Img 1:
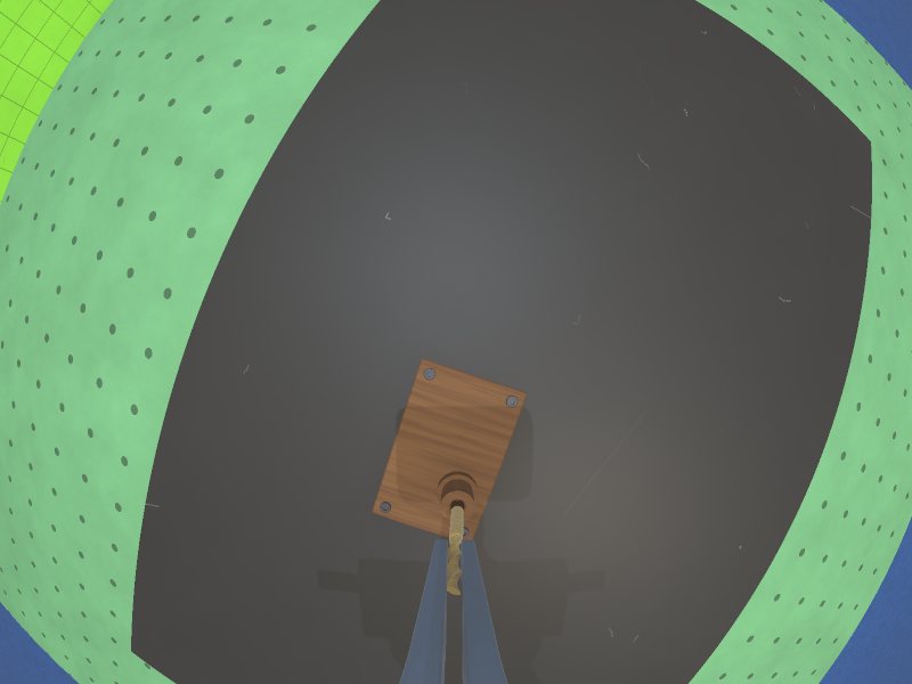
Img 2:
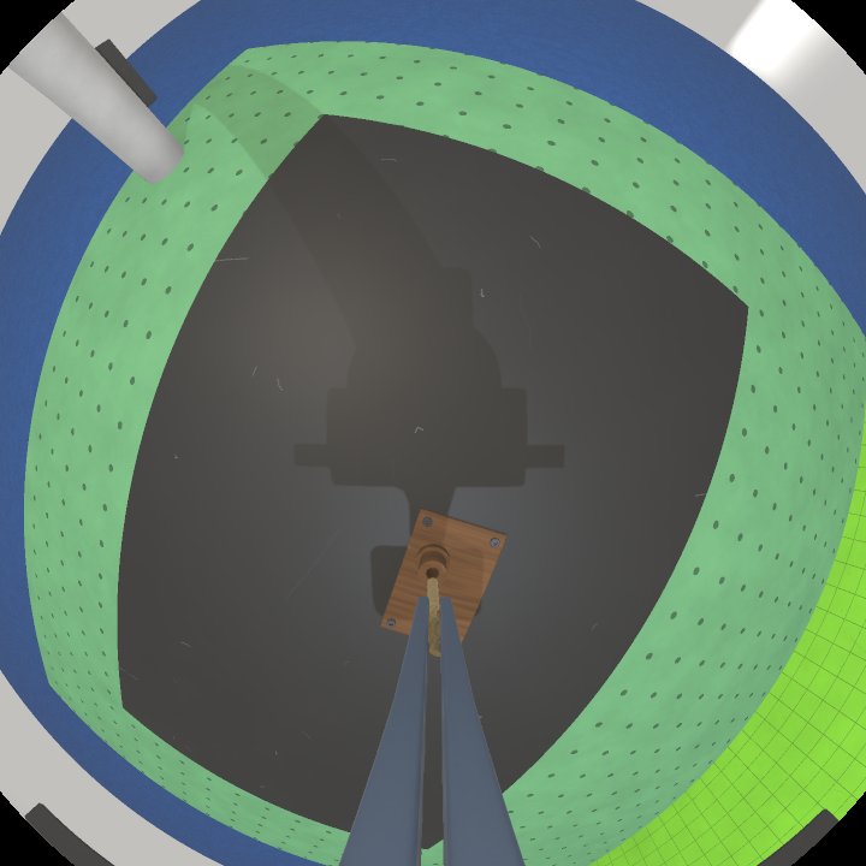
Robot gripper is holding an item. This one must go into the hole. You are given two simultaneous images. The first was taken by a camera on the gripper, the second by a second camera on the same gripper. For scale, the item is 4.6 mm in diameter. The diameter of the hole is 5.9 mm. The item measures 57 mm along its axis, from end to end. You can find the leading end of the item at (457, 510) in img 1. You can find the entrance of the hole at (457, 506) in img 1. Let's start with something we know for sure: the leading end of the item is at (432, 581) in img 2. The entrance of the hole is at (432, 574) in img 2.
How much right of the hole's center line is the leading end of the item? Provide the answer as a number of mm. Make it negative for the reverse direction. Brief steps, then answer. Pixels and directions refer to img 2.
Leading end at (432, 581), hole at (432, 574)
Gap along the axis ≈ 7.0 mm
Pushed straight in, it lands at (432, 576)
Its miss has a component of 0.1 px right
Scale that way ≈ 2.09 px/mm
Offset = 0.1 / 2.09 = 0.0 mm
Final answer: 0.0
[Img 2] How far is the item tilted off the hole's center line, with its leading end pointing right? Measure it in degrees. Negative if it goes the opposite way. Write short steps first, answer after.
Leading end at (432, 581)
50 mm back along its center line: (434, 641)
If it were straight, that would be at (431, 640)
The difference has a component of 3.7 px right
At about 3.04 px/mm, that's 3.7 / 3.04 = 1.2 mm
Its back end leans asin(1.2 / 50) = 1° that way, so its leading end points left
Final answer: -1
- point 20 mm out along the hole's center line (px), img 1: (457, 527)
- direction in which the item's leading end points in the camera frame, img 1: [0.03, 0.01, 1.00]
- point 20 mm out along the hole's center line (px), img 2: (432, 591)
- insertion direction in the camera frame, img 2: [0.01, 0.00, 1.00]
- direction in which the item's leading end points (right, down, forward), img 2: [-0.02, 0.00, 1.00]
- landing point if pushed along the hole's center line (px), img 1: (457, 504)
